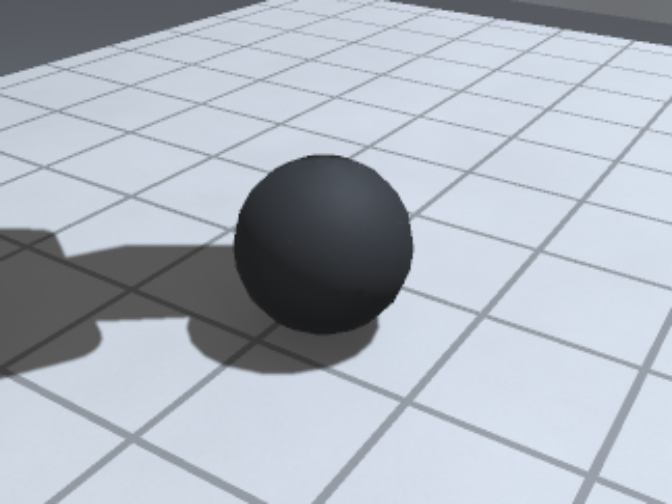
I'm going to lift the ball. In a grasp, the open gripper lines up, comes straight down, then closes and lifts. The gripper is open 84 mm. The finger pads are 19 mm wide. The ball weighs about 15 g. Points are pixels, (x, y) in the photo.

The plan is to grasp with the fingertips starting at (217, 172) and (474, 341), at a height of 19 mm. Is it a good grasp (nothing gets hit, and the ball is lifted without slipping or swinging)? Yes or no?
Yes
